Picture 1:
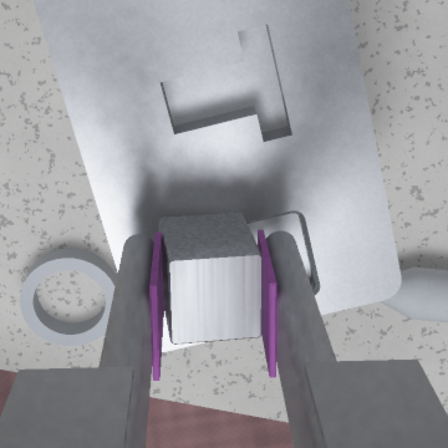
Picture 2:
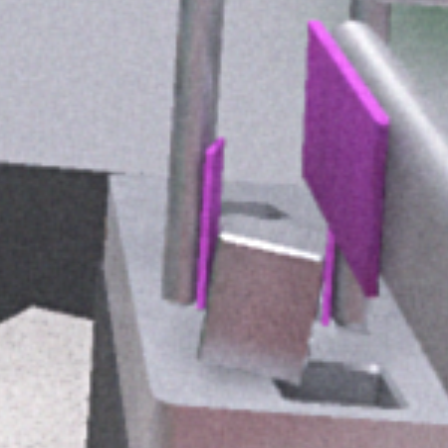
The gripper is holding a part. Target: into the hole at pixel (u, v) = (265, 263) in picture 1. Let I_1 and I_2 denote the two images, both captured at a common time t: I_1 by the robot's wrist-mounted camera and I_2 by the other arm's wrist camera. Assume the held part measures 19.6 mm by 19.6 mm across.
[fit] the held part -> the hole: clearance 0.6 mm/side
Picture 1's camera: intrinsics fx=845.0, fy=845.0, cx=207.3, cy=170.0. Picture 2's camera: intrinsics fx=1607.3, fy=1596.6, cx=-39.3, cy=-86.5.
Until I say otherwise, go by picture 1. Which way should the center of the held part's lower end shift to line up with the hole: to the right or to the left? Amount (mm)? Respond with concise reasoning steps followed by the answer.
Leading end at [201, 253], hole at [265, 263]
Gap along the axis ≈ 1.2 mm
Pushed straight in, it lands at [201, 251]
Its miss has a component of 61.3 px to the left
Scale that way ≈ 4.28 px/mm
Offset = 61.3 / 4.28 = 14.3 mm
Answer: right, 14.3 mm
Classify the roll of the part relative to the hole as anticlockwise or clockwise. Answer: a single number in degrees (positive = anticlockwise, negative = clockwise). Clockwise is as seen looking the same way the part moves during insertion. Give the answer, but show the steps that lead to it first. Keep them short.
Across its leading end, its midline runs from [161, 256] to [241, 250]
Matched to the hole, that would run from [162, 264] to [240, 242]
So it's rolled about 13° clockwise
Answer: -13
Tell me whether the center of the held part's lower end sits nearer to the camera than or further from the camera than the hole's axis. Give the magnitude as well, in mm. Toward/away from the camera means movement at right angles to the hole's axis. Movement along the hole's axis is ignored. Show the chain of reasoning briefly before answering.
Picture 1: leading end at [201, 253], hole at [265, 263]
Picture 2: leading end at [253, 357], hole at [334, 382]
Let g be the gap along the axis, d the offset away from picture 1's camera, and s the offset to the right in picture 1
s ≈ -14.3 mm
In picture 1 it looks -5.5 mm out along the axis: 0.44 g + 0.9 d + 0.07 s = -5.5
In picture 2 it looks 2.4 mm out along the axis: 0.95 g - 0.32 d + 0.04 s = 2.4
Solving: g = 1.2 mm, d = -5.6 mm
Answer: nearer, 5.6 mm
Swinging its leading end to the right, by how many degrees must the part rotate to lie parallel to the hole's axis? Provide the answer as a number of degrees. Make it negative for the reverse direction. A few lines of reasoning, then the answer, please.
Leading end at [201, 253]
20 mm back along its center line: [213, 291]
If it were straight, that would be at [204, 293]
The difference has a component of 9.7 px to the right
At about 4.78 px/mm, that's 9.7 / 4.78 = 2.0 mm
Its tail end leans asin(2.0 / 20) = 6° that way, so its leading end points to the left
Answer: 6
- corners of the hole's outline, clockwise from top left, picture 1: [211, 234], [299, 213], [317, 291], [232, 312]
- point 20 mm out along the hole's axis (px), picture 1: [274, 303]
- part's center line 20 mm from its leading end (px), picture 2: [272, 254]
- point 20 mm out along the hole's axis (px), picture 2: [342, 275]
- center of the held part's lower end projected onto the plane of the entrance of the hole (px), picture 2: [253, 364]
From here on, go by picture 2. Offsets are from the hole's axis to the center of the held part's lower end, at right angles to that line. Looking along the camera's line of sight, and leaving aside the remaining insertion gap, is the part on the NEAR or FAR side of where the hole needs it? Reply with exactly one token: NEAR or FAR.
FAR
